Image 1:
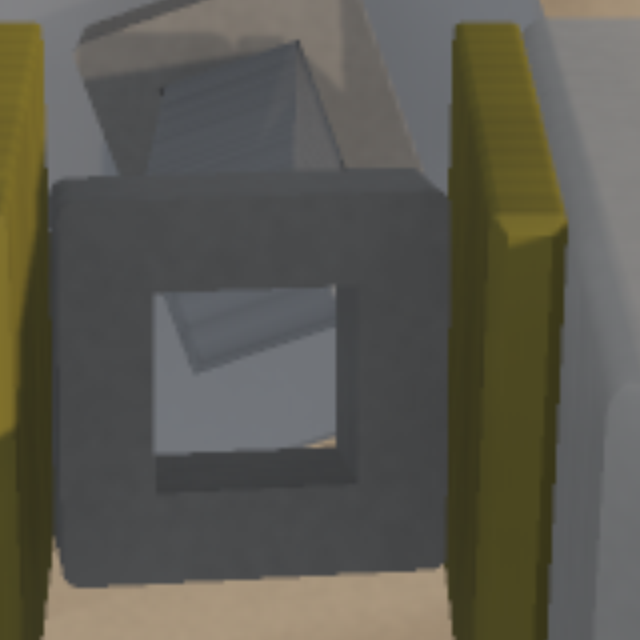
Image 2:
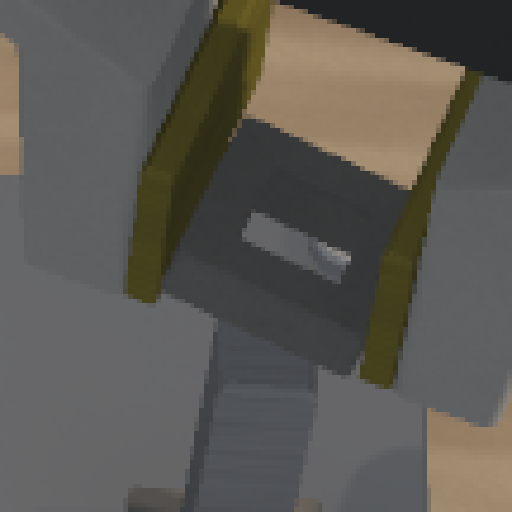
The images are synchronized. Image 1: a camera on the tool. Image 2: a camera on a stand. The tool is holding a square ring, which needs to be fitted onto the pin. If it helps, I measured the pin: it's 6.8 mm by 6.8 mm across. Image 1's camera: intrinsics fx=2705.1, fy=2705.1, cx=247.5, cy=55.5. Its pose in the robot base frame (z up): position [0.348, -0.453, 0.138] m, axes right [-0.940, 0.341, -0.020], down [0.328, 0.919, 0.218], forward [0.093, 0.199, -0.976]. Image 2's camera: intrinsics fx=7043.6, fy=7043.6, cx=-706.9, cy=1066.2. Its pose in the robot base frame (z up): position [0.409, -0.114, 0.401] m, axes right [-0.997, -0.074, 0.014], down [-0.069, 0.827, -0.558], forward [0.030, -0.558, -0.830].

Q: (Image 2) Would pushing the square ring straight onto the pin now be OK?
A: Not yet. Swing the square ring's tail end 9.7° left, pivoting on its leading end. Roll it 19.9° counterclockwise, as seen from its tail end. Then slide it straight on.
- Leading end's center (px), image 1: (239, 355)
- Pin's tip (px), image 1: (243, 277)
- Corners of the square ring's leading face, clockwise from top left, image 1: (47, 176), (425, 164), (423, 527), (53, 546)
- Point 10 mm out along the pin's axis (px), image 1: (237, 360)
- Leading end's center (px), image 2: (285, 268)
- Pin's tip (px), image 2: (268, 353)
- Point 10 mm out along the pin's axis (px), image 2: (287, 257)
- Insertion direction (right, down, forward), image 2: [-0.01, 0.56, 0.83]
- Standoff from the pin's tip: 9.0 mm
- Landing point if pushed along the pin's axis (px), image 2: (268, 355)
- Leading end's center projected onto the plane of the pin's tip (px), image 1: (244, 282)
